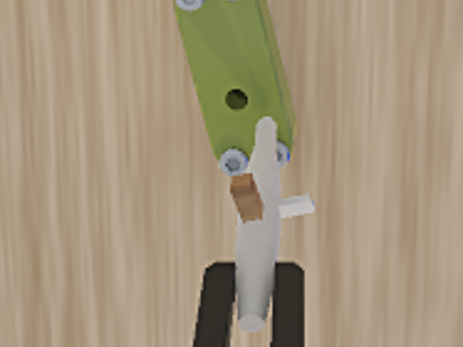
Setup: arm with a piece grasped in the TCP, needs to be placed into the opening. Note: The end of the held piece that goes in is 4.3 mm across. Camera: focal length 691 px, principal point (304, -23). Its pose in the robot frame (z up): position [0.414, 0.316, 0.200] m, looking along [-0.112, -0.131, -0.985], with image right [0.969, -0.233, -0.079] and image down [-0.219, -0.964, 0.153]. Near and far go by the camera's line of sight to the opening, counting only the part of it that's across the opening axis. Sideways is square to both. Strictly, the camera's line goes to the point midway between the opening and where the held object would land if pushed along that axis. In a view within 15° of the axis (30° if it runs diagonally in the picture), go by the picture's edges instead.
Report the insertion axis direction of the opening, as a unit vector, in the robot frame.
[0.00, 0.00, -1.00]
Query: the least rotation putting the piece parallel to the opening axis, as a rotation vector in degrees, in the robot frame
[-19, 0, 0]
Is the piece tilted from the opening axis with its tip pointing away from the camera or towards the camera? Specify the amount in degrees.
Towards, 15°
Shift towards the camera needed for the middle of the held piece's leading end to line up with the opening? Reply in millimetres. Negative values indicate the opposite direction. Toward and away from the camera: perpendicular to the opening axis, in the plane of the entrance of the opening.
+1
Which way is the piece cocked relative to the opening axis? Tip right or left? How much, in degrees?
Left, 11°
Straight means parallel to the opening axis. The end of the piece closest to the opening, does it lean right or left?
It leans left.
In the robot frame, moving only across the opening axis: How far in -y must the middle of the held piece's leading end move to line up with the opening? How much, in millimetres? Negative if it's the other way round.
-5
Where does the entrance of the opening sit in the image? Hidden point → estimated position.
(236, 99)
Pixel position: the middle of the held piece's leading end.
(266, 121)
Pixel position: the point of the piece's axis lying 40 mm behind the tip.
(254, 280)
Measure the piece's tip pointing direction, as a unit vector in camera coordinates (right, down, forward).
[0.00, -0.46, 0.89]
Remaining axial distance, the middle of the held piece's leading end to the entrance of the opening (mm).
2 mm
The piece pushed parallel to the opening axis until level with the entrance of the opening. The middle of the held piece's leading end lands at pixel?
(268, 118)
